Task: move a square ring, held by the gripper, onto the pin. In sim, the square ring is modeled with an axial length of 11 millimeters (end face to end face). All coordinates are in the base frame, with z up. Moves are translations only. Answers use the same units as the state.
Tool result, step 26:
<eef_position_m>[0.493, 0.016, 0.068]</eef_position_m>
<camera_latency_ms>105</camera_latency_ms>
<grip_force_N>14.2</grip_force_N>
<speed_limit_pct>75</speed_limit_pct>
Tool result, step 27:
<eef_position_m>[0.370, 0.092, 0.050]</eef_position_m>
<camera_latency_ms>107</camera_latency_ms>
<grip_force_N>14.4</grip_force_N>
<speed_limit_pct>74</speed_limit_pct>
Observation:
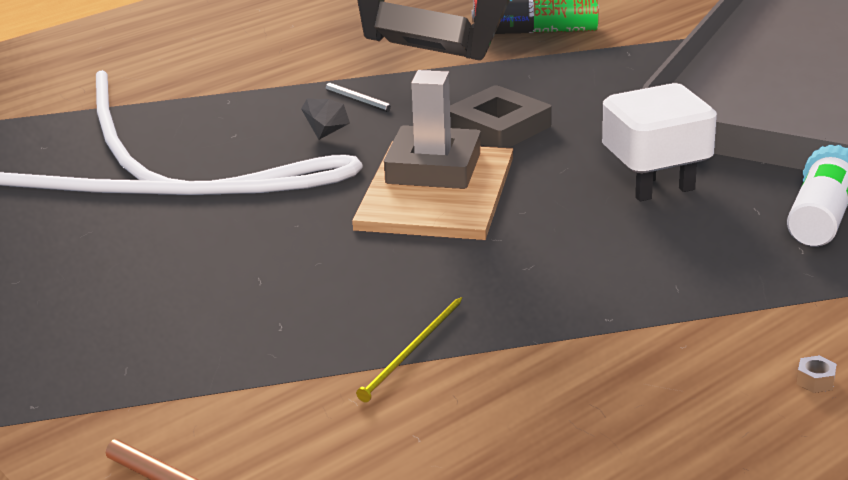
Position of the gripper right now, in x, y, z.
[0.370, 0.092, 0.050]
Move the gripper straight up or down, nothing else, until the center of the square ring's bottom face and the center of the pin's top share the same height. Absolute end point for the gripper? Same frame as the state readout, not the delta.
[0.370, 0.092, 0.030]
